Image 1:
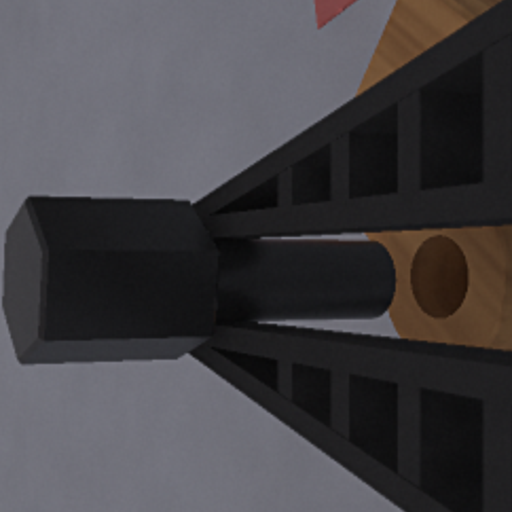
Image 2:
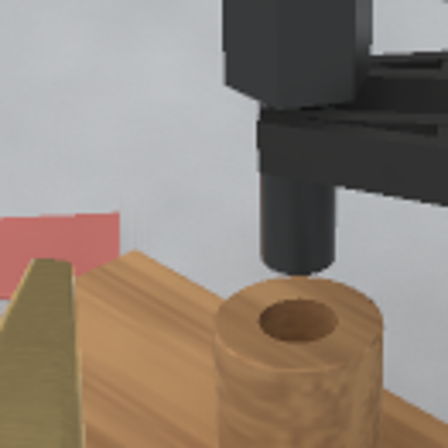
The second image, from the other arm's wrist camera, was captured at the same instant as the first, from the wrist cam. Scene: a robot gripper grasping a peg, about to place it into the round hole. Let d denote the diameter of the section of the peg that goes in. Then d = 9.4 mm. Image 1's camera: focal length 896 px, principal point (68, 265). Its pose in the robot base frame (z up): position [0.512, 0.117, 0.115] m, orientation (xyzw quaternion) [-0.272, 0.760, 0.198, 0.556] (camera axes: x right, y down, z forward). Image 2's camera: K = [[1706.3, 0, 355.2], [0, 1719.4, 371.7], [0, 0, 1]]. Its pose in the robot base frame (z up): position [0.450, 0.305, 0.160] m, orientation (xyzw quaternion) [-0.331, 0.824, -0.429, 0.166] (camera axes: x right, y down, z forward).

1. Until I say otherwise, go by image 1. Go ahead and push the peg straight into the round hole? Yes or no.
Yes. It's lined up and straight, so guide it straight in.
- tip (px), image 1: (370, 279)
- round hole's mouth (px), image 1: (438, 276)
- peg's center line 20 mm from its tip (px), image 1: (218, 280)
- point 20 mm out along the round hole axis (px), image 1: (294, 277)
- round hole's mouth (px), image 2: (298, 320)
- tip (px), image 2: (298, 255)
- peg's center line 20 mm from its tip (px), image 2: (298, 110)
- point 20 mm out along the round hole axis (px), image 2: (296, 183)
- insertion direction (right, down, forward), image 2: [-0.01, 0.82, 0.58]
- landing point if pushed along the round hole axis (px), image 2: (298, 321)
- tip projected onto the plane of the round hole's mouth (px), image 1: (438, 279)
